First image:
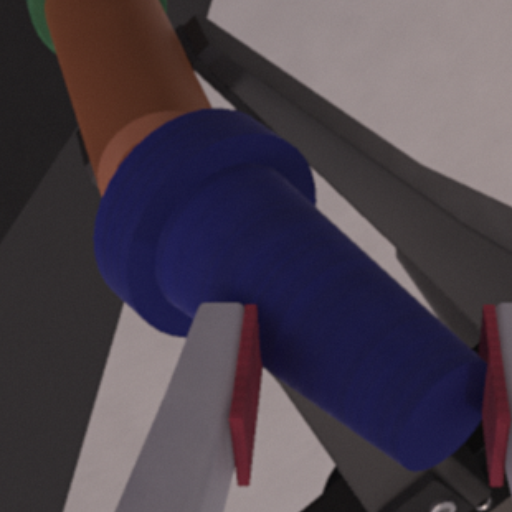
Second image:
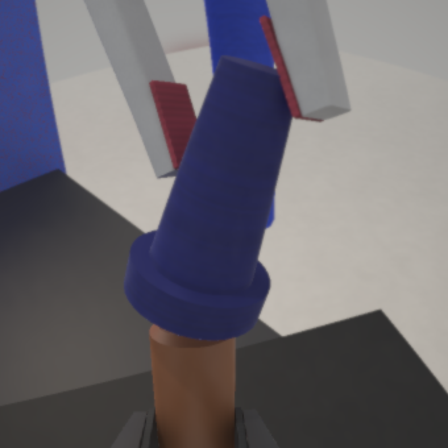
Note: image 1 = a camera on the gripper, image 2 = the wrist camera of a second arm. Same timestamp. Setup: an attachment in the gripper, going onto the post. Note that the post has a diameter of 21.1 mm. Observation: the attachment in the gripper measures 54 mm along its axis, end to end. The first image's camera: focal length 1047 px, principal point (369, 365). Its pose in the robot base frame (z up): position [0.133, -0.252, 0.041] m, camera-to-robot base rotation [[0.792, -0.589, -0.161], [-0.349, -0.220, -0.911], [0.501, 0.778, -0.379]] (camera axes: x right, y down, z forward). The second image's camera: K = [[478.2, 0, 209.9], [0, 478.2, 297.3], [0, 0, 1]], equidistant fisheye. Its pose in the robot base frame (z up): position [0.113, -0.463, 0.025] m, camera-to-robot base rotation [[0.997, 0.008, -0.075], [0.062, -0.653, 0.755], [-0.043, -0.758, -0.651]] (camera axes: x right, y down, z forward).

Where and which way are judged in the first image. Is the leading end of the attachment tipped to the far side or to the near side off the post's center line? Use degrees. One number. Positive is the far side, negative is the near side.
-6
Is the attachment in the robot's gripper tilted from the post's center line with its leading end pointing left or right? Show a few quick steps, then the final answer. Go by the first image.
Leading end at (192, 211)
50 mm back along its center line: (426, 400)
If it were straight, that would be at (291, 450)
The difference has a component of 147.6 px right
At about 8.45 px/mm, that's 147.6 / 8.45 = 17.5 mm
Its tail end leans asin(17.5 / 50) = 20° that way, so its leading end points left
=> left
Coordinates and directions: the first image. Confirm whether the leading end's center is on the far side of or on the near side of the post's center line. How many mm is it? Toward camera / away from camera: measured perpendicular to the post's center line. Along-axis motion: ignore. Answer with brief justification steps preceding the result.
The first image: leading end at (192, 211), post at (171, 180)
The second image: leading end at (192, 295), post at (191, 321)
Let g be the gap along the axis, d the offset away from the first image's camera, and s the offset to the right in the first image
s ≈ 1.1 mm
In the first image it looks 5.3 mm out along the axis: 0.55 g + 0.83 d - 0.01 s = 5.3
In the second image it looks 6.2 mm out along the axis: 0.92 g - 0.34 d - 0.18 s = 6.2
Solving: g = 7.5 mm, d = 1.4 mm
=> 1.4 mm to the far side
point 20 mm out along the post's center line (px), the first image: (202, 257)
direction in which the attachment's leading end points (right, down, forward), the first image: [-0.66, -0.54, 0.53]
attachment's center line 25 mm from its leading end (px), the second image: (221, 199)
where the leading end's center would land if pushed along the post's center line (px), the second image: (193, 324)
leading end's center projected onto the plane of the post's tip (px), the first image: (180, 185)
